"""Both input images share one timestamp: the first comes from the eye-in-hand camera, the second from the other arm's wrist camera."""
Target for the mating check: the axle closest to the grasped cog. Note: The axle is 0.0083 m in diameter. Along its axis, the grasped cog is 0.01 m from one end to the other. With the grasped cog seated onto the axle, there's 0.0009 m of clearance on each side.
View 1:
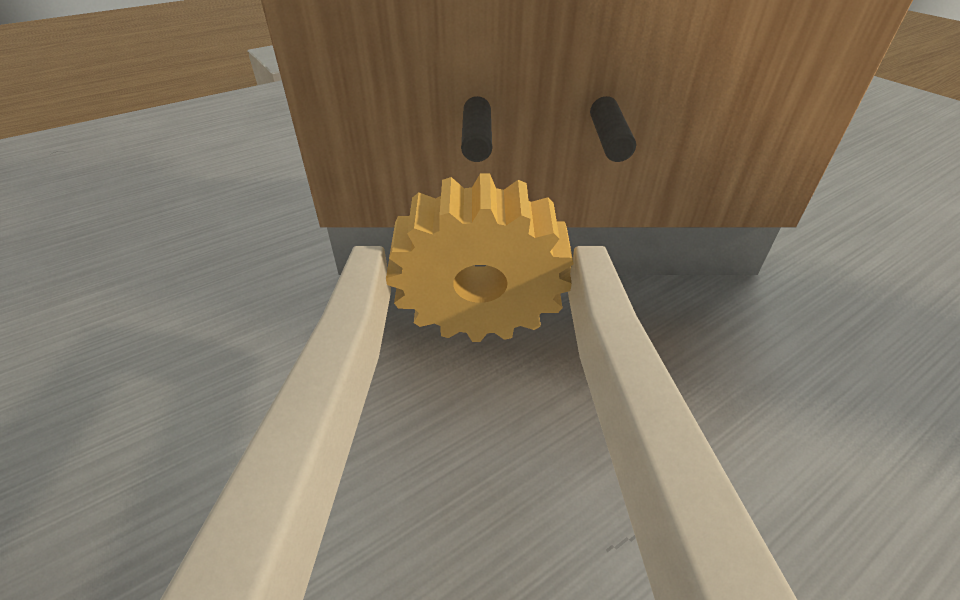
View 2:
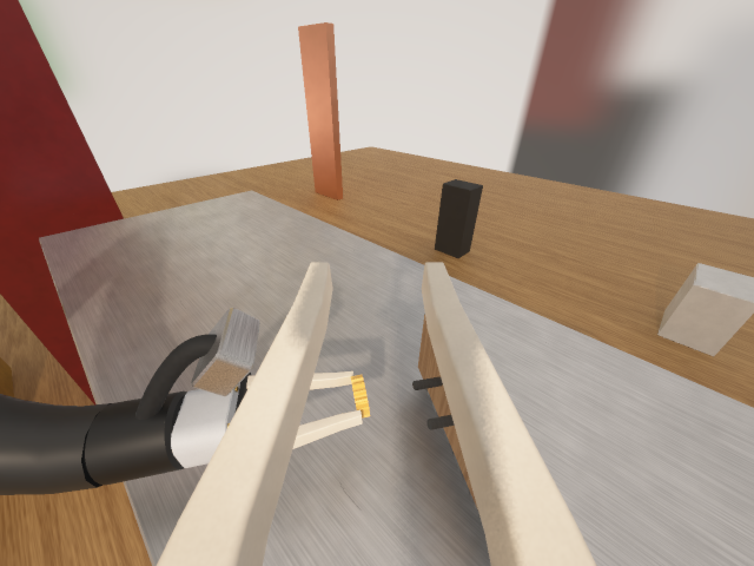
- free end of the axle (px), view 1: [476, 149]
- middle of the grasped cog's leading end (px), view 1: [480, 248]
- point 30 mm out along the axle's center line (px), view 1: [476, 213]
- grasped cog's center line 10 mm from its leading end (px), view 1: [480, 283]
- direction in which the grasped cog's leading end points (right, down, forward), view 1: [0.00, -0.74, 0.68]
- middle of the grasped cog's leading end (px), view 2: [365, 394]
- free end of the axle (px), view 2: [413, 385]
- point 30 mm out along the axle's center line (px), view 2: [380, 391]
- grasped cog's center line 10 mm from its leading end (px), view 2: [354, 397]
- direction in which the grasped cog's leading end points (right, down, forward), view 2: [0.97, -0.18, 0.14]
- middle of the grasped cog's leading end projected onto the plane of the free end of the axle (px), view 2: [413, 386]
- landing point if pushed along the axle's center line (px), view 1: [480, 148]
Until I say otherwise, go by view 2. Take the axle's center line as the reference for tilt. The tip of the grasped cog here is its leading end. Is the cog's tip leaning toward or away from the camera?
It's leaning toward the camera.
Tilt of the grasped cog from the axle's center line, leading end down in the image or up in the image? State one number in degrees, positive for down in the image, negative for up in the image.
-3
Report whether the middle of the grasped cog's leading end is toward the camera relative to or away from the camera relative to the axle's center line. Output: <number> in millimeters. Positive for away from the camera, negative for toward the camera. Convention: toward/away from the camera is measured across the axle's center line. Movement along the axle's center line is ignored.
-0.7
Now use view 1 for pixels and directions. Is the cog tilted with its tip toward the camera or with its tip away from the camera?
It's tilted 4° with its tip toward the camera.
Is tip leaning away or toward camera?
toward
